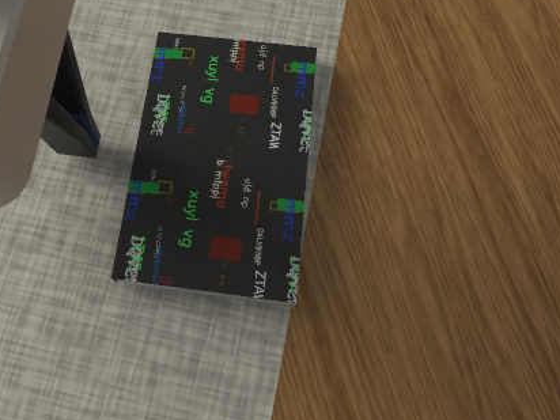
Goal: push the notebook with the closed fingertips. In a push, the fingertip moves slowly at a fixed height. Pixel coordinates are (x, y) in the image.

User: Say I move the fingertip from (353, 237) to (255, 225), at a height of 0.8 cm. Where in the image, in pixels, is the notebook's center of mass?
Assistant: (221, 159)

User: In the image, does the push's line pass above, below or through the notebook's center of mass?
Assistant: Below it

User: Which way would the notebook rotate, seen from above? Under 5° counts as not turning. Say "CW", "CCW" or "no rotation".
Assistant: CW
